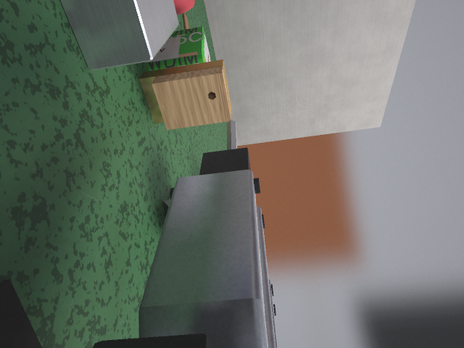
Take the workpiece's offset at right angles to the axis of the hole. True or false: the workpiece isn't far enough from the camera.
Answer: True
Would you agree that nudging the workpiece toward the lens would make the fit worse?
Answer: Yes
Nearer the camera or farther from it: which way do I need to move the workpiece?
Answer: Farther from it.
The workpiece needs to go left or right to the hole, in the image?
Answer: Left
